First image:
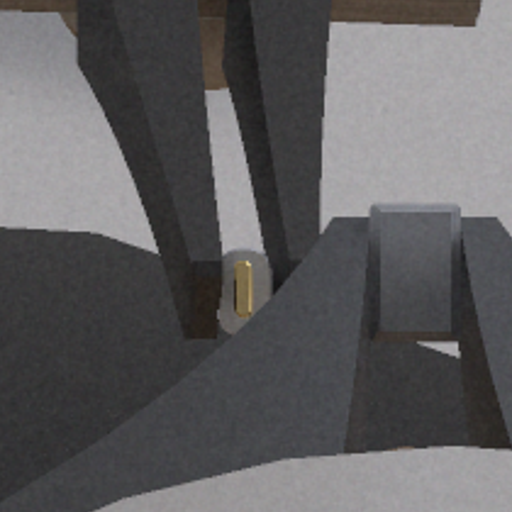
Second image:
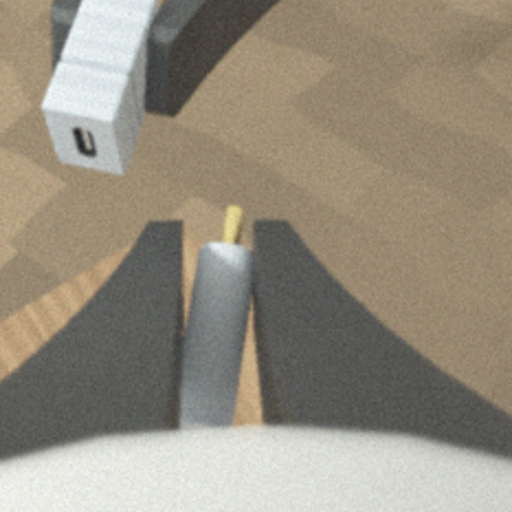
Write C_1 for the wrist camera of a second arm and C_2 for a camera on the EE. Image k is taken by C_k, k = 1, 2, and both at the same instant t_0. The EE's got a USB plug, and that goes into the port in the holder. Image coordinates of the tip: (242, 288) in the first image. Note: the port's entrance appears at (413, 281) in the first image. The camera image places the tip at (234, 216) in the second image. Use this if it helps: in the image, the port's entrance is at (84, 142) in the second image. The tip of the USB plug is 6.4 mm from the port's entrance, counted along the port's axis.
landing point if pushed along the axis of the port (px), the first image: (236, 286)
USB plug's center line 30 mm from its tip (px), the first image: (249, 299)
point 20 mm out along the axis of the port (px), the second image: (42, 261)
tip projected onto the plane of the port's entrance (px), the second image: (245, 178)
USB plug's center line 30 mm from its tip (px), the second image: (202, 421)
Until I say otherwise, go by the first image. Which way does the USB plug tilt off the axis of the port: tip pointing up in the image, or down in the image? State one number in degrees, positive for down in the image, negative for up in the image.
-1.3
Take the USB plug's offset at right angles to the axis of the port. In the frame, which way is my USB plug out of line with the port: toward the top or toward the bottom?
bottom
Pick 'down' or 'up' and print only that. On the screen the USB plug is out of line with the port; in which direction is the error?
down
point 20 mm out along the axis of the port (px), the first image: (411, 287)
